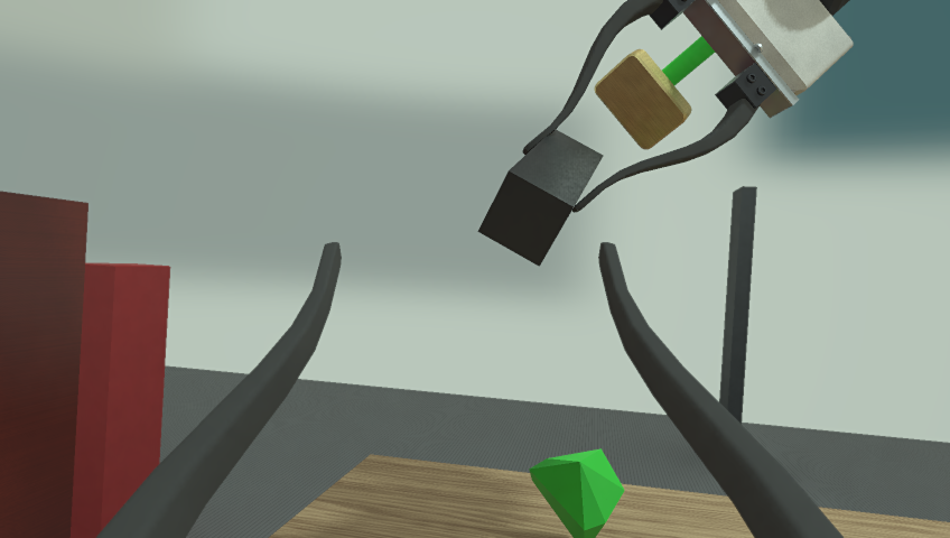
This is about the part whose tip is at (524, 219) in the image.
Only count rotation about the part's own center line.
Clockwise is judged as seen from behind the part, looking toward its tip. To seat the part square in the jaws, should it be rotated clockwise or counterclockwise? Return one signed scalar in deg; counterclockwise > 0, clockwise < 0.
21
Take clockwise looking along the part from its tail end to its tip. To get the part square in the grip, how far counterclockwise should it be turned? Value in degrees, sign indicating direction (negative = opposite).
21
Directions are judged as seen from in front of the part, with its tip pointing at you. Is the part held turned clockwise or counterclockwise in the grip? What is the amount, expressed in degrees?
Counterclockwise, 21 degrees
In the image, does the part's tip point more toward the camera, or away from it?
Toward
